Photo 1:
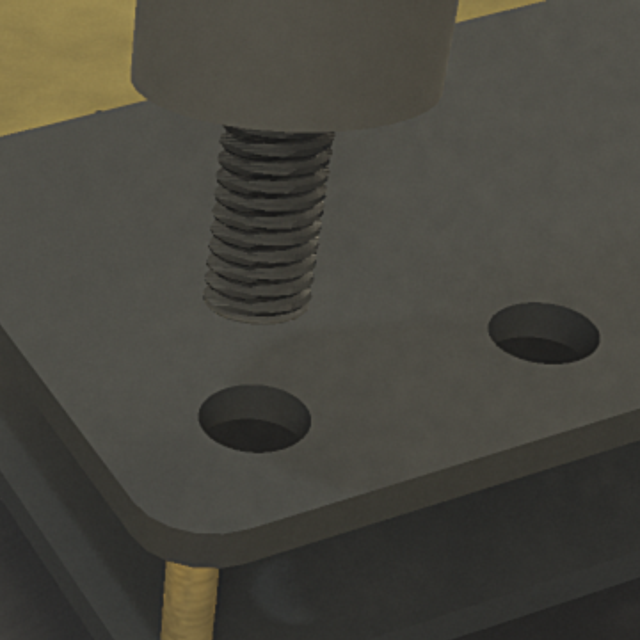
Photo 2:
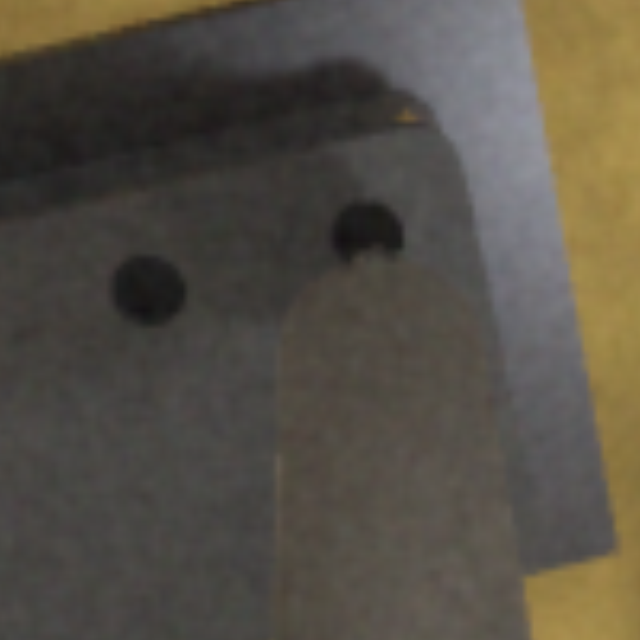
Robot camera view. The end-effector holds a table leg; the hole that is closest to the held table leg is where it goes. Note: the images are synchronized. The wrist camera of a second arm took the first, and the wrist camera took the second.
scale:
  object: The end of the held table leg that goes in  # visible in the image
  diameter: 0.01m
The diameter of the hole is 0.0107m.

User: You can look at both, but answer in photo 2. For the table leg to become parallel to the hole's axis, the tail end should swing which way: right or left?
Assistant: right
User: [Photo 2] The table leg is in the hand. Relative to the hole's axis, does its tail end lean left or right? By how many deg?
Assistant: left, 6.7°
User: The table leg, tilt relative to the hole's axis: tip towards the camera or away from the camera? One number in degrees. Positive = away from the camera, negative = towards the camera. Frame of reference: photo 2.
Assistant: -7.1
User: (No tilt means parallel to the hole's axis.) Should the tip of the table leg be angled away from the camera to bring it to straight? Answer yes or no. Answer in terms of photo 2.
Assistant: yes
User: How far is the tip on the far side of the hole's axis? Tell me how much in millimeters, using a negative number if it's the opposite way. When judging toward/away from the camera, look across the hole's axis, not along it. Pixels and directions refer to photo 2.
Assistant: 2
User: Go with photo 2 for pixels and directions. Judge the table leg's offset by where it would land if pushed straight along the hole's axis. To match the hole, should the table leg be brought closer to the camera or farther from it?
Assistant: Closer
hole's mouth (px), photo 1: (254, 417)
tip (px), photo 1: (255, 303)
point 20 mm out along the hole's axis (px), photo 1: (274, 236)
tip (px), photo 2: (376, 278)
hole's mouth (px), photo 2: (367, 237)
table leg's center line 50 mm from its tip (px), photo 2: (390, 480)
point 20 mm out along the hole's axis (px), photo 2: (381, 280)
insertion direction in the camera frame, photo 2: [-0.18, -0.49, 0.86]
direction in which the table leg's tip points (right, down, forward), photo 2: [-0.10, -0.62, 0.78]
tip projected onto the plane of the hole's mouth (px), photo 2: (368, 253)
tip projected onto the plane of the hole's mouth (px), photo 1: (245, 403)
